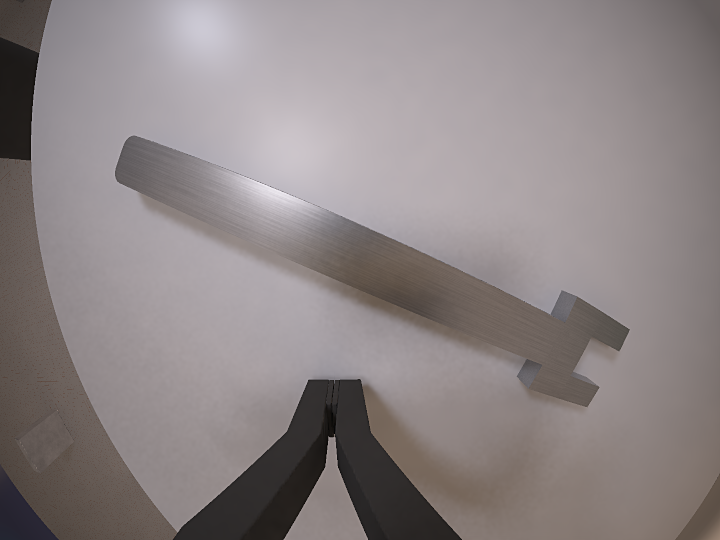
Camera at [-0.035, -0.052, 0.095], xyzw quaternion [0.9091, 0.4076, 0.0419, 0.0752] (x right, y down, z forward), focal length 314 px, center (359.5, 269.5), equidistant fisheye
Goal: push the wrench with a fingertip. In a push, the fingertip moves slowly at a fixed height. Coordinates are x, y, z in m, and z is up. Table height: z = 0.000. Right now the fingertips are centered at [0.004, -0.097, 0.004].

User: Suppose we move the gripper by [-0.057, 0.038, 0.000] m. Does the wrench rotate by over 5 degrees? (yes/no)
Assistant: yes

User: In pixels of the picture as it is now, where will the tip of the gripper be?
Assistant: [298, 184]

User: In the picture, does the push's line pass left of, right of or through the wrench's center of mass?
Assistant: Left of it

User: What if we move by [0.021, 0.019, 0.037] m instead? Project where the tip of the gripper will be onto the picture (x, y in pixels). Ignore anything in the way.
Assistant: [443, 478]

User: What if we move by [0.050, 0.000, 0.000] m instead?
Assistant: [422, 468]

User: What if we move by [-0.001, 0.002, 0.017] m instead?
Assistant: [333, 422]
